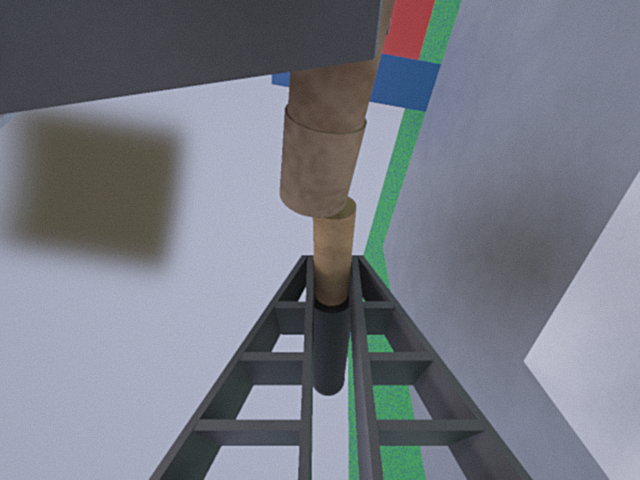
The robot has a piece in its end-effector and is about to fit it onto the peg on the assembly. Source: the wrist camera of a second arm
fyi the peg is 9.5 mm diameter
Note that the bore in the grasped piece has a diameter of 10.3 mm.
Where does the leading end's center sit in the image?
(313, 196)

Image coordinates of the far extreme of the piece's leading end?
(314, 177)

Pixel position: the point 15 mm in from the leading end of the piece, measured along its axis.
(324, 128)

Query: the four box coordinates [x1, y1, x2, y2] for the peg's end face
[312, 193, 356, 219]

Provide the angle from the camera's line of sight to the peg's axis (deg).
53.5

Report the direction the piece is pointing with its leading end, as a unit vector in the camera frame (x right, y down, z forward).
[-0.15, 0.69, 0.71]

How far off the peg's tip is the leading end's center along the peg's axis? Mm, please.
2.0 mm

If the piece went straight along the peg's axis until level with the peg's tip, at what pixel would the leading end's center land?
(313, 204)

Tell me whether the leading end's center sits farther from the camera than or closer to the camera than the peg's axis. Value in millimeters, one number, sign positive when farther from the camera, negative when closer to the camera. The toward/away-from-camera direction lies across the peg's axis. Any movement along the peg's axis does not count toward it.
0.5

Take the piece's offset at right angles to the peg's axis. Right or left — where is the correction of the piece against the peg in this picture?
Right

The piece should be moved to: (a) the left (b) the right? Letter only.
b

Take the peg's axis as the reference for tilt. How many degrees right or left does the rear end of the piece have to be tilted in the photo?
8.5° left.

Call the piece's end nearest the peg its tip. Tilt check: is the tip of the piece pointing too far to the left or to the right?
left
